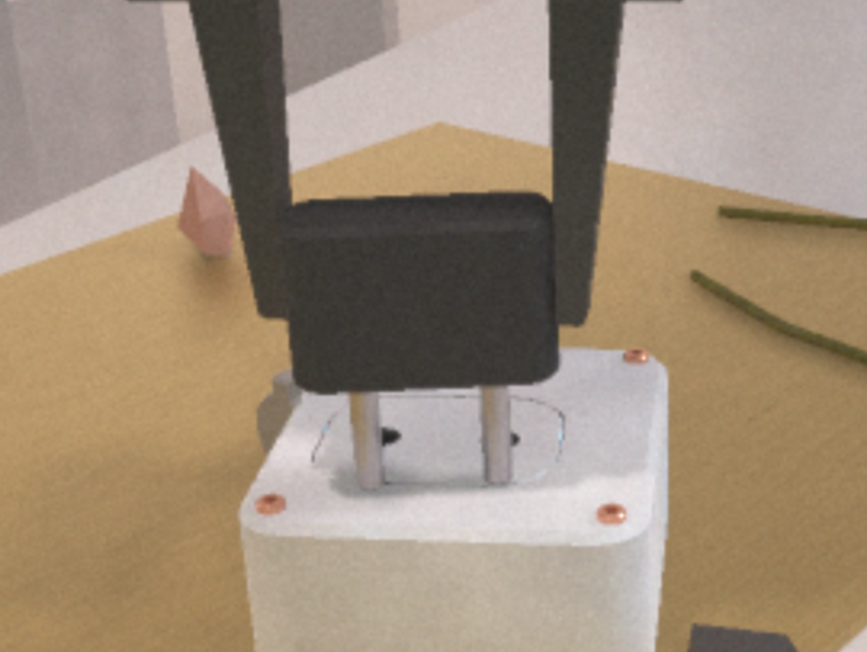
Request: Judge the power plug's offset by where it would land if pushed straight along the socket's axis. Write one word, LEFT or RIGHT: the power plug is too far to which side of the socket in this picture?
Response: LEFT

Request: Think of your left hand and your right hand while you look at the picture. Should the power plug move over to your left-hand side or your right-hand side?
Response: It should move over to the right-hand side.

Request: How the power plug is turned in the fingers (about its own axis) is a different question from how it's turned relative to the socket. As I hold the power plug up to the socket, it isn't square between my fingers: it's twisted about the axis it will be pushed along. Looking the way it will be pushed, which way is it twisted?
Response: Counterclockwise

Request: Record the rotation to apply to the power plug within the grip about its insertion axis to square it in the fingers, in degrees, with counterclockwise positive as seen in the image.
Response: -10°

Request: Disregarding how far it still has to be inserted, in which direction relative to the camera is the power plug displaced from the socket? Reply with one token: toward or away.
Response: toward

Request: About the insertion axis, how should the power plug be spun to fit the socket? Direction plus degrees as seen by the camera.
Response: CW 9°

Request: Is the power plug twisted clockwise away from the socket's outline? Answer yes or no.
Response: No
